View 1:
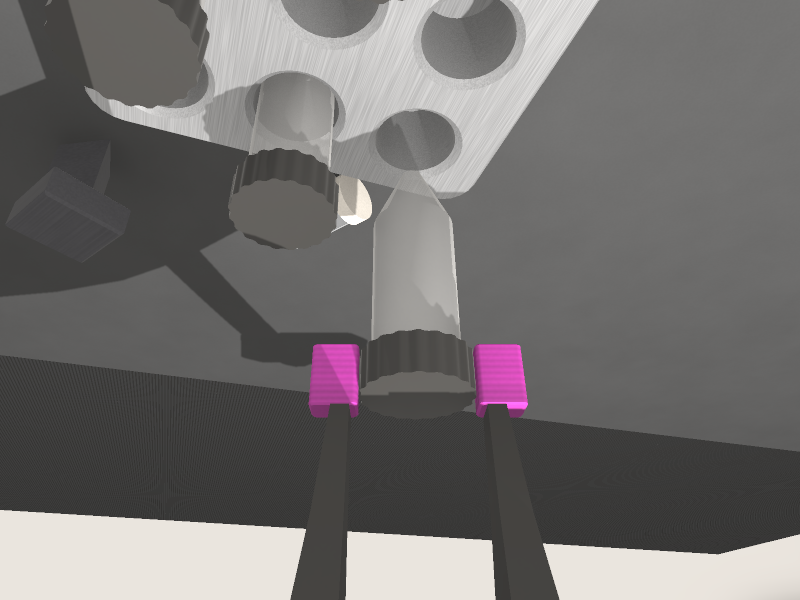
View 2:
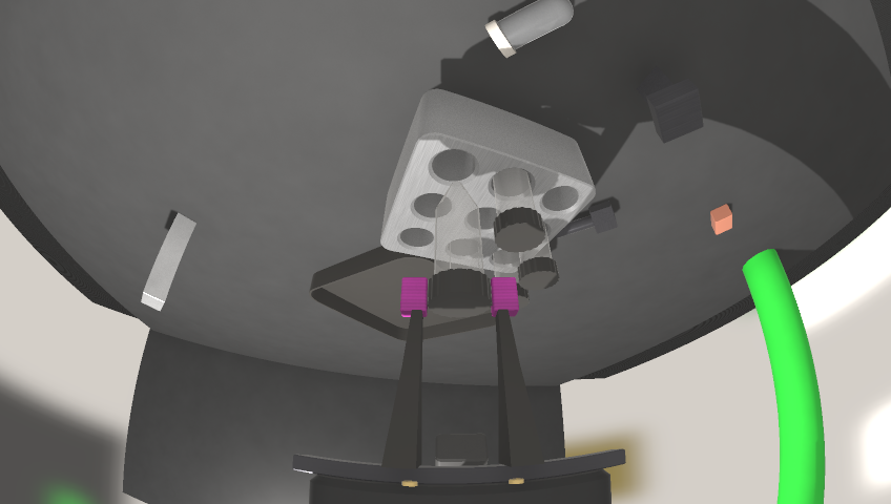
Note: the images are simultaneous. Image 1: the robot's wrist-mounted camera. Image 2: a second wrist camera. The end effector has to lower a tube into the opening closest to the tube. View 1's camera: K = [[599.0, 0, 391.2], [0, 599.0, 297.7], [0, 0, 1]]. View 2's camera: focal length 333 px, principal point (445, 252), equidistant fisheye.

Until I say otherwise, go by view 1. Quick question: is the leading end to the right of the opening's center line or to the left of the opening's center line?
Left

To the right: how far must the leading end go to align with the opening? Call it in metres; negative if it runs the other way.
0.0013

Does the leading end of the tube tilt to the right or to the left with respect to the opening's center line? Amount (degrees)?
Right, 0.3°

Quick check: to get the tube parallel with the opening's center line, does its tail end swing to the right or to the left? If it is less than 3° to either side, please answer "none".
none

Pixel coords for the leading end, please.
(411, 176)

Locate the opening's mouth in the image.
(415, 146)

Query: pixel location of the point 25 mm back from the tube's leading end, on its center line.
(413, 246)

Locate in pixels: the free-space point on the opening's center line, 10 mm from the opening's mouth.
(416, 171)

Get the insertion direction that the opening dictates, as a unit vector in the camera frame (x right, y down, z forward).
[-0.01, -0.84, 0.55]

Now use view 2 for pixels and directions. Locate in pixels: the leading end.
(456, 184)

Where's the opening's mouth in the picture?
(453, 168)

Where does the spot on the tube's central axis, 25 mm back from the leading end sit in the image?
(457, 222)

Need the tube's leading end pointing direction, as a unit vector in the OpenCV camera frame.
[0.00, -0.84, 0.55]

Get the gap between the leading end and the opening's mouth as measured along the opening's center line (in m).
0.0122 m

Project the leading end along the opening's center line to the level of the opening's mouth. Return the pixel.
(456, 168)

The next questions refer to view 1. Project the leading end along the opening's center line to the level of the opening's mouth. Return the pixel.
(410, 146)

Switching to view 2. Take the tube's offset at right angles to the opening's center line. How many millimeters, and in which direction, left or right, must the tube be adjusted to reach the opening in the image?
1.3 mm, left

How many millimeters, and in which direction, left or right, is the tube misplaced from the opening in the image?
1.3 mm, right
